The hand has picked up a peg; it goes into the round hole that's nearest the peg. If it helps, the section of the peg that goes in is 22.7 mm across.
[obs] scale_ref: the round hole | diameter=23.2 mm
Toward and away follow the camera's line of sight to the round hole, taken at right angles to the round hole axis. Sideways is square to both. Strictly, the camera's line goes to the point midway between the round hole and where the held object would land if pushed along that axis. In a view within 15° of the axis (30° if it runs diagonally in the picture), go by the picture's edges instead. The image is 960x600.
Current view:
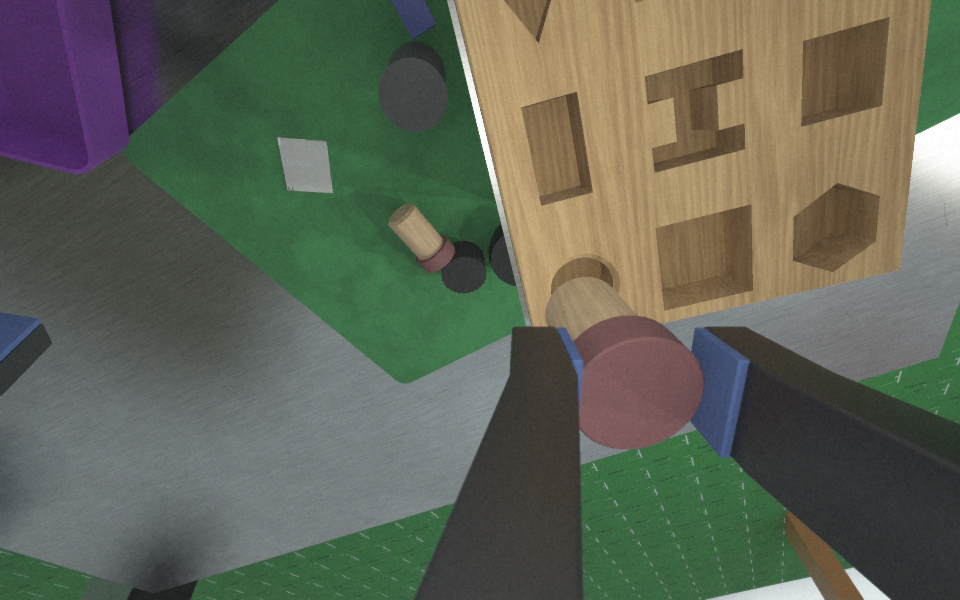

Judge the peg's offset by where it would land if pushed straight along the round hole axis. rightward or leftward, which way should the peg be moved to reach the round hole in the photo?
rightward
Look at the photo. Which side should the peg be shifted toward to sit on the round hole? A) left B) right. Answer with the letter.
B
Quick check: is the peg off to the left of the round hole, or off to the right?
It's off to the left.
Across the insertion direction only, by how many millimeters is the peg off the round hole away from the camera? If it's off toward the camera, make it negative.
-6.5 mm
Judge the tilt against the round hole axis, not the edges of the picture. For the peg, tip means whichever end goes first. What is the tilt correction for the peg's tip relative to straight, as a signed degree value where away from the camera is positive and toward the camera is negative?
+2°
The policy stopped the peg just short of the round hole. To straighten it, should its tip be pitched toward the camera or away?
Its tip should be pitched away from the camera.
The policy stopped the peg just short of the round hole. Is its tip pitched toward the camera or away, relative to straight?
Its tip is pitched toward the camera.
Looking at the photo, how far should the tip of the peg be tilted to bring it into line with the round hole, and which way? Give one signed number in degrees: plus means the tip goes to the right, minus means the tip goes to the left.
2°
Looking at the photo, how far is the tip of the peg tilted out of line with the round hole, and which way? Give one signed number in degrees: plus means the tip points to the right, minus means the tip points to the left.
-2°
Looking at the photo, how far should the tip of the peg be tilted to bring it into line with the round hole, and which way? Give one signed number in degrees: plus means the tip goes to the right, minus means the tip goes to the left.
2°
